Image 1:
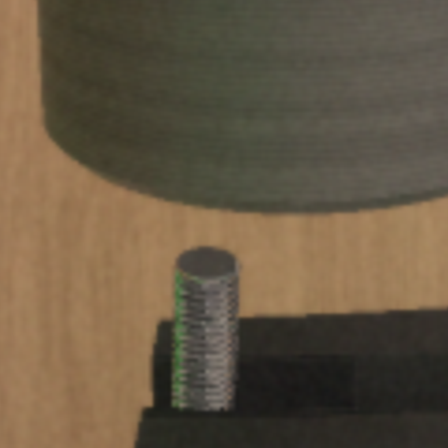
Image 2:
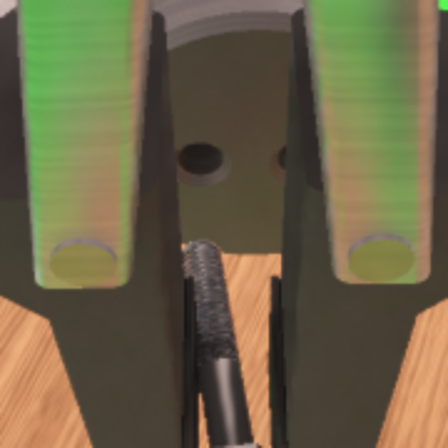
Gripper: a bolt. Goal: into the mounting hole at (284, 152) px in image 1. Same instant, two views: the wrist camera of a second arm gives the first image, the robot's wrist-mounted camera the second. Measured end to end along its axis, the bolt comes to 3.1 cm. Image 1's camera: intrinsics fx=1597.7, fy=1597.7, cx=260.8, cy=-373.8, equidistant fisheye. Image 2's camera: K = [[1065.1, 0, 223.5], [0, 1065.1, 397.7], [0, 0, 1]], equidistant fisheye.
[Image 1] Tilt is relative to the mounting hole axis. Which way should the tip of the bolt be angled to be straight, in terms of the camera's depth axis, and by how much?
Away from the camera, 8°
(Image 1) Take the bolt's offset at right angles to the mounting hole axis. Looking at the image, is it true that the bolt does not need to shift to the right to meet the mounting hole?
No
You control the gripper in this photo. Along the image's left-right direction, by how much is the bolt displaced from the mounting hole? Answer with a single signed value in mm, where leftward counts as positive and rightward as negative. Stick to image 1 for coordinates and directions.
+6 mm
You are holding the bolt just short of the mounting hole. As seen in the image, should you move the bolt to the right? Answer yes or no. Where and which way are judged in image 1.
Yes
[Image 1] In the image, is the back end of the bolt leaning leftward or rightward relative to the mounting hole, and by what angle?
Leftward, 3°
